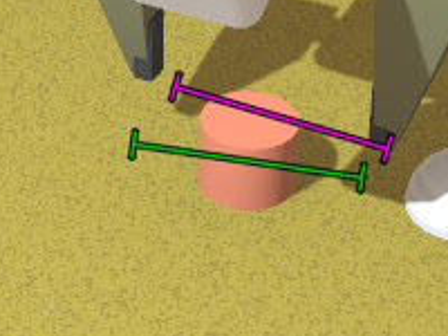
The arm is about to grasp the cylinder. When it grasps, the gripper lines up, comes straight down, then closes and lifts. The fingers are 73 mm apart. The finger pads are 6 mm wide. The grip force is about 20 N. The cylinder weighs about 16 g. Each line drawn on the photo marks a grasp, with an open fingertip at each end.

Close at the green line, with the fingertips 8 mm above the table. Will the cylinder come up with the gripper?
Yes
